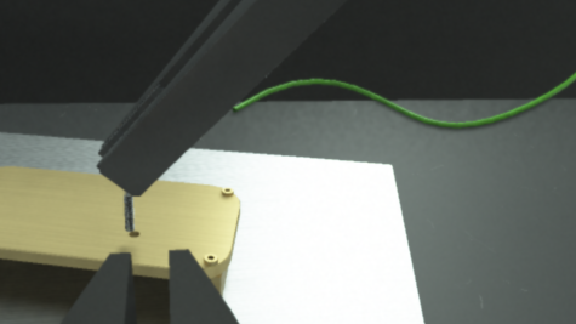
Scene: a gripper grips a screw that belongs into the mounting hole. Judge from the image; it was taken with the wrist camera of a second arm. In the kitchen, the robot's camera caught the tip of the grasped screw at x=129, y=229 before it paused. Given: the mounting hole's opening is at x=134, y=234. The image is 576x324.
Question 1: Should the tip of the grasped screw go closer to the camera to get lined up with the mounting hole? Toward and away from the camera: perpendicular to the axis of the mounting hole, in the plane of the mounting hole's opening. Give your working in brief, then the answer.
Lower end at x=129, y=229, mounting hole at x=134, y=234
Gap along the axis ≈ 3.7 mm
Pushed straight in, it lands at x=130, y=239
Its miss has a component of 5.0 px closer to the camera
Scale that way ≈ 1.76 px/mm
Offset = 5.0 / 1.76 = 2.8 mm
Answer: No
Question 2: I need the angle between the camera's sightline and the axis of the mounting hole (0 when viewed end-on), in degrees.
57 degrees
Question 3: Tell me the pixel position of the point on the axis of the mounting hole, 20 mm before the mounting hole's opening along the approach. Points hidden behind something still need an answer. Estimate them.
x=132, y=179
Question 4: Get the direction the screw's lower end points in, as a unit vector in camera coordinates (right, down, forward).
[0.01, 0.92, 0.40]
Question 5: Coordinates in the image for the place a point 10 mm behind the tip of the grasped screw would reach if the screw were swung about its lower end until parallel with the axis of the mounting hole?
x=128, y=202
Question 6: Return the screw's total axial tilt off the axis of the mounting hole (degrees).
0 degrees
